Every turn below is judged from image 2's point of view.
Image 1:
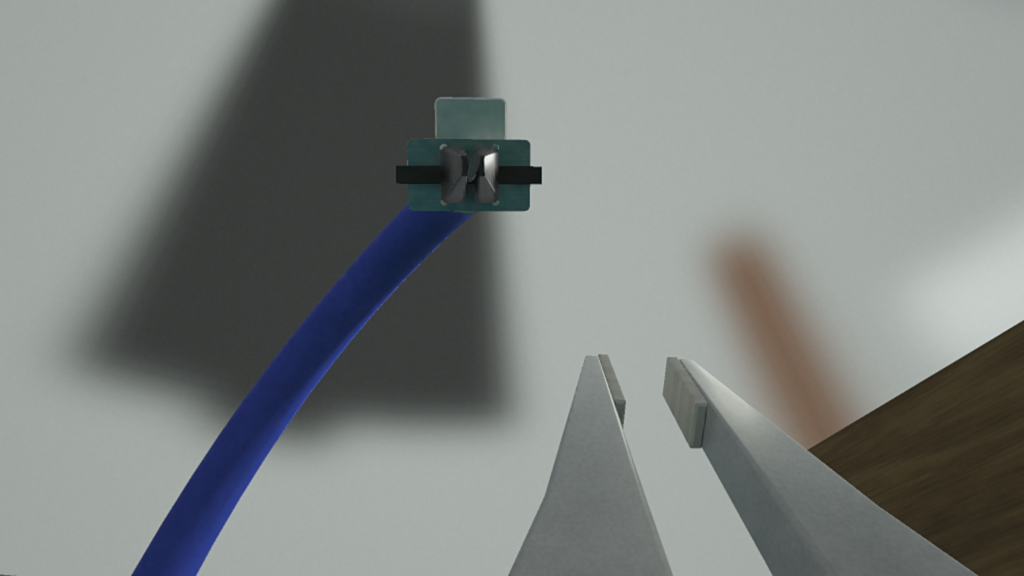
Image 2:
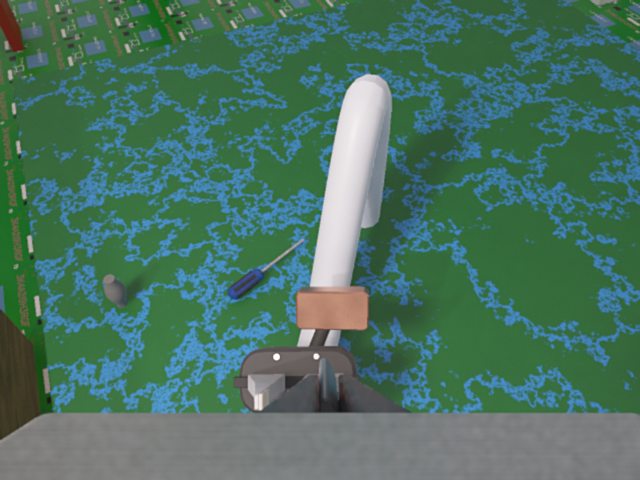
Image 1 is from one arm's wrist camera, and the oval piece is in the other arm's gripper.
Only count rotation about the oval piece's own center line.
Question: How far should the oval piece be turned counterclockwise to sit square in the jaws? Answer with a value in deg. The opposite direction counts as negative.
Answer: -16
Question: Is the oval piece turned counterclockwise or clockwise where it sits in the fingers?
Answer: counterclockwise
